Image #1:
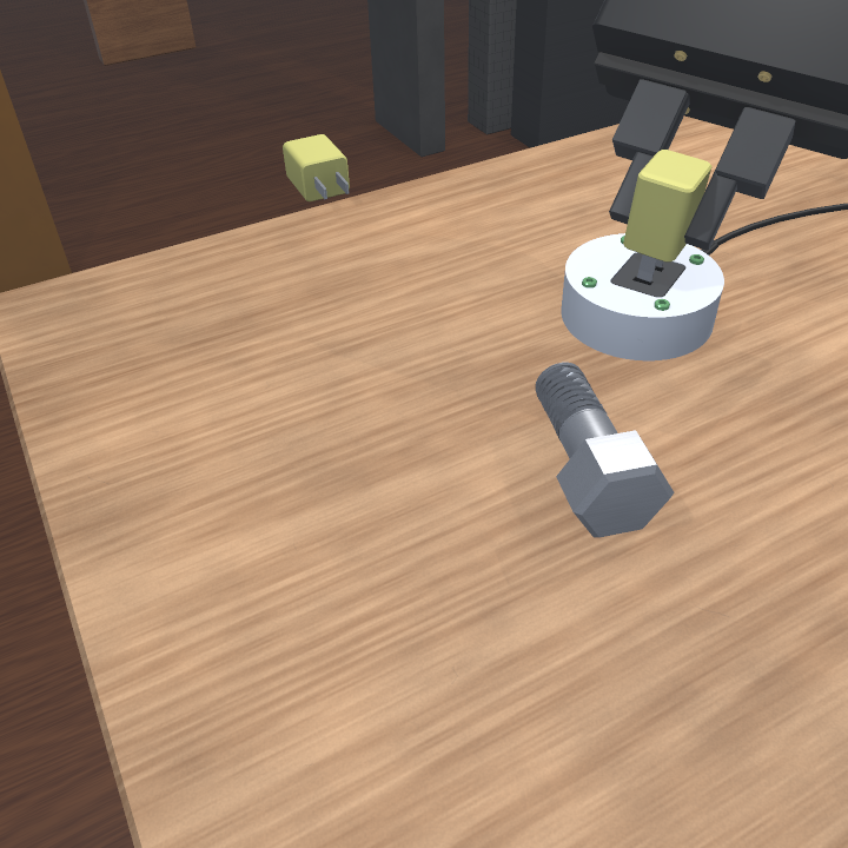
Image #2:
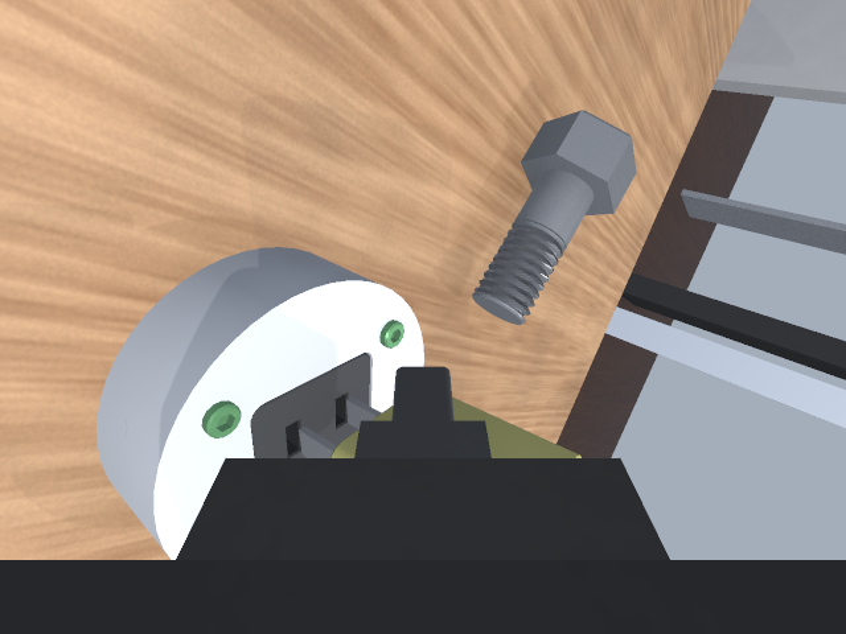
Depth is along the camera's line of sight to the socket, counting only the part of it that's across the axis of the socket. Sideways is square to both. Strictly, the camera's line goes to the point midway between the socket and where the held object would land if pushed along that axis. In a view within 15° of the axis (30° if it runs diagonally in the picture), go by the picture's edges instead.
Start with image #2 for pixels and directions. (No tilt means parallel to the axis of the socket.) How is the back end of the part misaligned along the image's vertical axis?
Tilted up
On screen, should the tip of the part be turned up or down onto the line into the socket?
up
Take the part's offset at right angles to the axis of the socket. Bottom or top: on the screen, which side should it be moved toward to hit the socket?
bottom
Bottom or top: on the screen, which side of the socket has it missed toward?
top
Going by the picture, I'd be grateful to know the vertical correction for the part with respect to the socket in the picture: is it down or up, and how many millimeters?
Down, 1.0 mm
